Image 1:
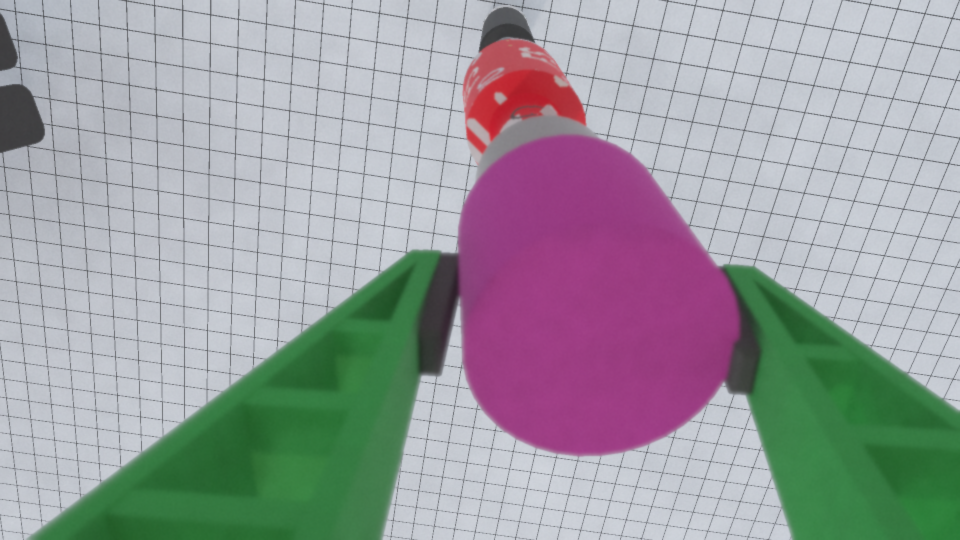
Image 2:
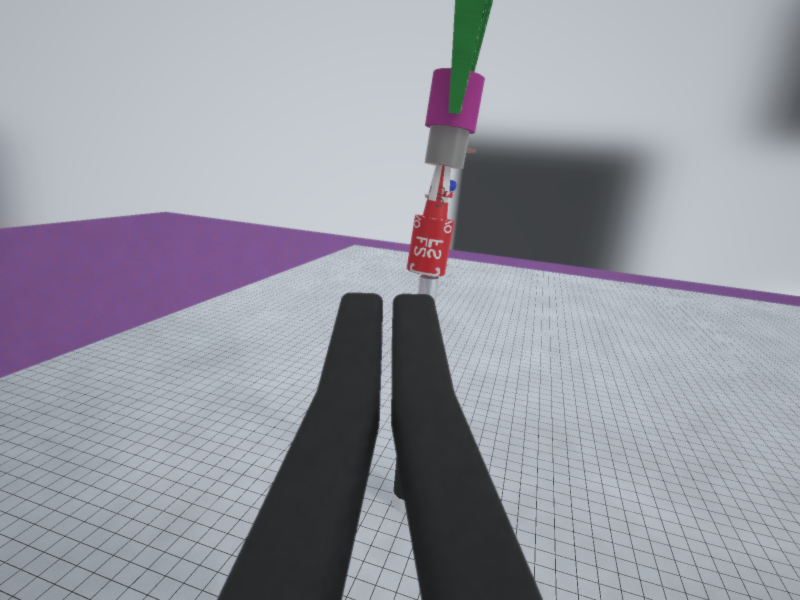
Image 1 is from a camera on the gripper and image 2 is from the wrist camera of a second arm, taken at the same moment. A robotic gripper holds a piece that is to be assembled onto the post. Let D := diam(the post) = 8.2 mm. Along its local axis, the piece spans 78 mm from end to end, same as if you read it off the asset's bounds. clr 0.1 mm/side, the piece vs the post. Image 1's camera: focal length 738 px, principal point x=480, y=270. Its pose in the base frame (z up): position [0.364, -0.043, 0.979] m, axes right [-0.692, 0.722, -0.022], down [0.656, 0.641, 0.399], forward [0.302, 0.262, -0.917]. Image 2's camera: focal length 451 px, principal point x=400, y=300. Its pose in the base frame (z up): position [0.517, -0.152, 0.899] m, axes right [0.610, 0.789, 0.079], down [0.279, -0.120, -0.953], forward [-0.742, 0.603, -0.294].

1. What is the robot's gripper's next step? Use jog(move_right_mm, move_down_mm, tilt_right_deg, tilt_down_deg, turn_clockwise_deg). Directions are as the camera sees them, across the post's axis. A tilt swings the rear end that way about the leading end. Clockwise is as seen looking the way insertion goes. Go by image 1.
jog(0.0, 1.8, -4, -4, 0)
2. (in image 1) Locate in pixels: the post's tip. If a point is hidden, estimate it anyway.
x=512, y=98
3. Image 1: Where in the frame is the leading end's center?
x=512, y=90
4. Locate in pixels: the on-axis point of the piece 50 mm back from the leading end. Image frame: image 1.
x=551, y=204
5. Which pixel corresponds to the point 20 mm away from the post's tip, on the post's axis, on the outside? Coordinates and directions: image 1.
x=514, y=124
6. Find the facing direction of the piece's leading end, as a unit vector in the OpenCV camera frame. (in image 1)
[-0.04, -0.46, 0.89]
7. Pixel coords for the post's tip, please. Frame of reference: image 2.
x=429, y=276
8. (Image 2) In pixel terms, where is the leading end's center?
x=425, y=271
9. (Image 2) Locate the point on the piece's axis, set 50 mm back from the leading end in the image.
x=446, y=150
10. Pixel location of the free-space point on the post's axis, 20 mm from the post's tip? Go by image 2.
x=434, y=230
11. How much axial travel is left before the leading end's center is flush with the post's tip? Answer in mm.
2 mm
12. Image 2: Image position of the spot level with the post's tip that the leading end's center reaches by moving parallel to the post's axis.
x=425, y=276
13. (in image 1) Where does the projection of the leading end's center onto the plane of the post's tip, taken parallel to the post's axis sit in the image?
x=512, y=88
